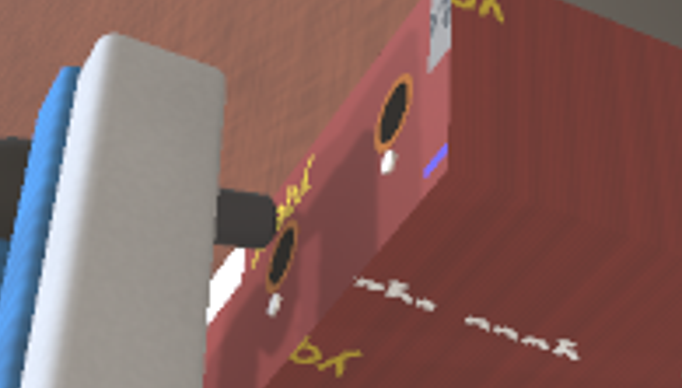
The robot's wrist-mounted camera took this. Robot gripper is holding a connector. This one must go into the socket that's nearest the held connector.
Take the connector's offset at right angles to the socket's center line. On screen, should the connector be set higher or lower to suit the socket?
lower

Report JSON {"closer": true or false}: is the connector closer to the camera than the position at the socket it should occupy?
{"closer": false}

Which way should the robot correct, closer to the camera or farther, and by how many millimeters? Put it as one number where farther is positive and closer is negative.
-3 mm

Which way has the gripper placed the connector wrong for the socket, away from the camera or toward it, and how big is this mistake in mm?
Away from the camera, 3 mm.

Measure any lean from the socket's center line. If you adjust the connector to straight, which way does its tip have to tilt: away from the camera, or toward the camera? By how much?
Toward the camera, 5 degrees

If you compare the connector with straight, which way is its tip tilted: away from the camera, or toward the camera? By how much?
Away from the camera, 5 degrees

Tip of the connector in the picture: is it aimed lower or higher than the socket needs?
higher

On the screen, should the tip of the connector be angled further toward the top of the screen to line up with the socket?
No
